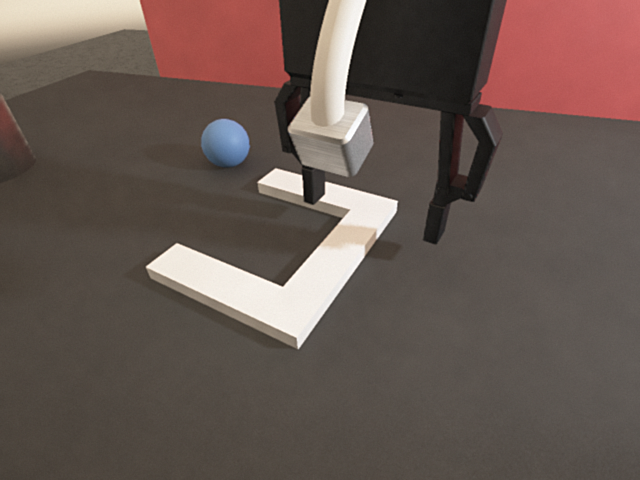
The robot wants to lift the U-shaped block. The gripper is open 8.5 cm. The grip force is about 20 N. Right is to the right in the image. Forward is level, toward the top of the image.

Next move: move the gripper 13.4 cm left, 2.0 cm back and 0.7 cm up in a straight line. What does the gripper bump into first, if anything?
Nothing
